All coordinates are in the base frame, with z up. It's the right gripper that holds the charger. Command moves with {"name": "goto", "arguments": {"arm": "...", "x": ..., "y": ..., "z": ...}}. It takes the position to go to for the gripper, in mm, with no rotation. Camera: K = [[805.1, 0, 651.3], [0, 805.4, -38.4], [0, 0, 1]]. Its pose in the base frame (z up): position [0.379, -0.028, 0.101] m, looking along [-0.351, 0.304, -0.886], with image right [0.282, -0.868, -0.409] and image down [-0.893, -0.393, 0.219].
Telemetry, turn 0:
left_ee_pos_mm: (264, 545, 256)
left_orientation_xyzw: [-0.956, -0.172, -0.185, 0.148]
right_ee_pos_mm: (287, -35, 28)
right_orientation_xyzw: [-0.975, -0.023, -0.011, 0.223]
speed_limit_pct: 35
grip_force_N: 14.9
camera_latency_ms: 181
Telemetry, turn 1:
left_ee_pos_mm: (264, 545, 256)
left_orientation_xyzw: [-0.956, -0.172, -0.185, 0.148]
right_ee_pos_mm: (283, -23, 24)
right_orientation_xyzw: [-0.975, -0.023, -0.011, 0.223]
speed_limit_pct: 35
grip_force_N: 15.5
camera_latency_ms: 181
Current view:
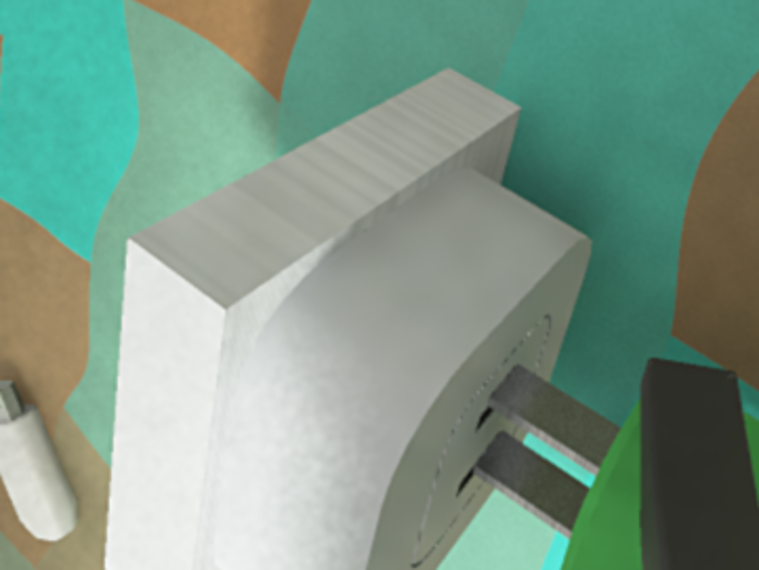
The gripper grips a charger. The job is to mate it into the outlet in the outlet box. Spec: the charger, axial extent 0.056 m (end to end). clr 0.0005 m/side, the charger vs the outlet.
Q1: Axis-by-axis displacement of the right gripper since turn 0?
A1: (-4, 12, -4)
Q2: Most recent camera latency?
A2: 181 ms
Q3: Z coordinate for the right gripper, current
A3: 24
